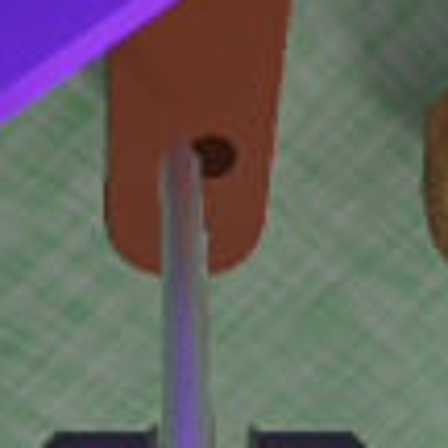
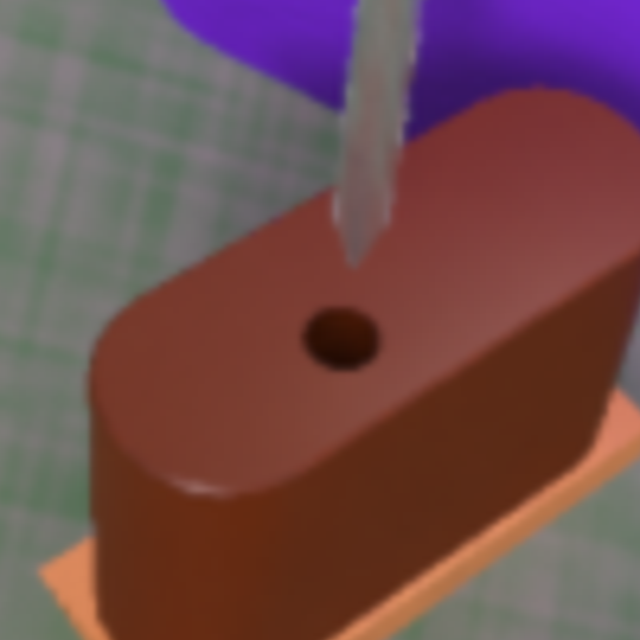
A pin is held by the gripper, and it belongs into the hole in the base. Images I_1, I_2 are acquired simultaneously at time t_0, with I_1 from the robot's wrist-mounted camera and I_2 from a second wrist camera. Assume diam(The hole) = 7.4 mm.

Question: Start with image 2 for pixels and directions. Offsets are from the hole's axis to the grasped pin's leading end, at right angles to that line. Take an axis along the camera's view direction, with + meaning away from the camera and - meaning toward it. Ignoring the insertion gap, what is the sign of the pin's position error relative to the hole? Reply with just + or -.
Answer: +
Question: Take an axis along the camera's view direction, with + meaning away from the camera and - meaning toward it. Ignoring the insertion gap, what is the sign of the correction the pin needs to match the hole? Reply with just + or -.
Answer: -
